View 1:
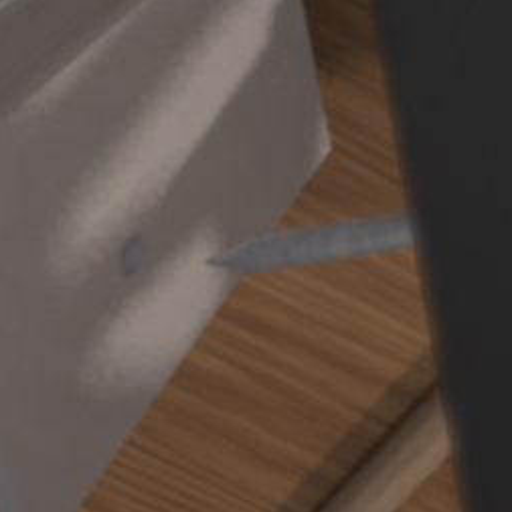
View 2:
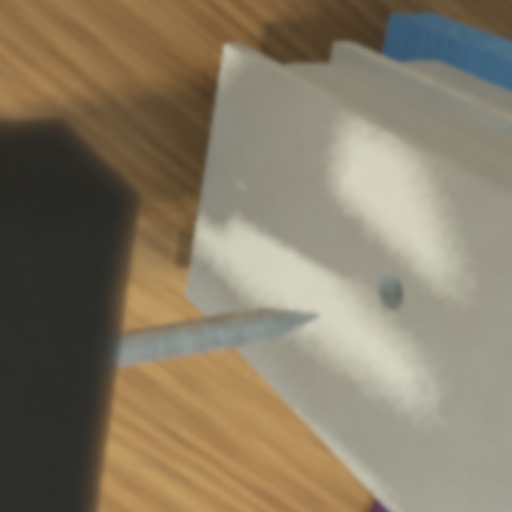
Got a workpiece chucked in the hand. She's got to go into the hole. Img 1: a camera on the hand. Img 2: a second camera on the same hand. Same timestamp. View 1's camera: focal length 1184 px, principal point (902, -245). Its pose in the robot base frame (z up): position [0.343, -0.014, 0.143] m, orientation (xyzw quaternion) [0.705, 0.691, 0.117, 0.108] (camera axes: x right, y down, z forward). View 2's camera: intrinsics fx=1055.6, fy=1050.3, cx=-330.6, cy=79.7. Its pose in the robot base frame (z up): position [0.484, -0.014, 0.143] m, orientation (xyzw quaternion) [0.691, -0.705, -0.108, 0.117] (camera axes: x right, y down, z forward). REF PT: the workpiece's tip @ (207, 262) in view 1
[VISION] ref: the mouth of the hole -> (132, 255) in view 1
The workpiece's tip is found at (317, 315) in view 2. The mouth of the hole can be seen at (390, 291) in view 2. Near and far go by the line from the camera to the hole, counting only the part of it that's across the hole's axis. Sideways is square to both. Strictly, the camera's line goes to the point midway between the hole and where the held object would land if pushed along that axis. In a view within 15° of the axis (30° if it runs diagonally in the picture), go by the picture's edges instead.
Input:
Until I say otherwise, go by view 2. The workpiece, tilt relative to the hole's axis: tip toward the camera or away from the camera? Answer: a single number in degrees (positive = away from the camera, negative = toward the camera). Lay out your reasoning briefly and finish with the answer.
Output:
If it were straight, the workpiece would be seen about 59° from end-on
It's seen about 64° from end-on
Its back end leans 64 - 59 = 5° away from the camera, so its tip points toward the camera
Answer: -5
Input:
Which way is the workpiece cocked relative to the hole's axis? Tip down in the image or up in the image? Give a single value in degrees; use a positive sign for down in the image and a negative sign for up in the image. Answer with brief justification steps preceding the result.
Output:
Tip at (317, 315)
10 mm back along its center line: (221, 331)
If it were straight, that would be at (221, 317)
The difference has a component of 14.7 px down in the image
At about 9.93 px/mm, that's 14.7 / 9.93 = 1.5 mm
Its back end leans asin(1.5 / 10) = 9° that way, so its tip points up in the image
Answer: -9
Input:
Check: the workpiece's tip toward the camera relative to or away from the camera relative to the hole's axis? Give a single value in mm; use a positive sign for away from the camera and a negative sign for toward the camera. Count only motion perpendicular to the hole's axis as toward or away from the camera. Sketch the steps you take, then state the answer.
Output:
View 2: tip at (317, 315), hole at (390, 291)
View 1: tip at (207, 262), hole at (132, 255)
Let g be the gap along the axis, d the offset away from view 2's camera, and s the offset downward in view 2
s ≈ 2.3 mm
In view 2 it looks 6.6 mm out along the axis: 0.83 g + 0.56 d - 0.01 s = 6.6
In view 1 it looks 0.8 mm across the axis (down is positive): -0.95 d - 0.31 s = 0.8
Solving: g = 9.1 mm, d = -1.6 mm
Answer: -1.6
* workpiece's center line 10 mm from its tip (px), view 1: (305, 245)
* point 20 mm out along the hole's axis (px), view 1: (333, 250)
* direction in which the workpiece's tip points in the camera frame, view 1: [-0.98, 0.18, 0.05]
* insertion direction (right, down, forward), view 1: [-1.00, 0.02, -0.01]
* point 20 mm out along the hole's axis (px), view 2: (202, 295)
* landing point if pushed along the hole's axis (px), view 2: (404, 313)
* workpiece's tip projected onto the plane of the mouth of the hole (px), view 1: (114, 264)
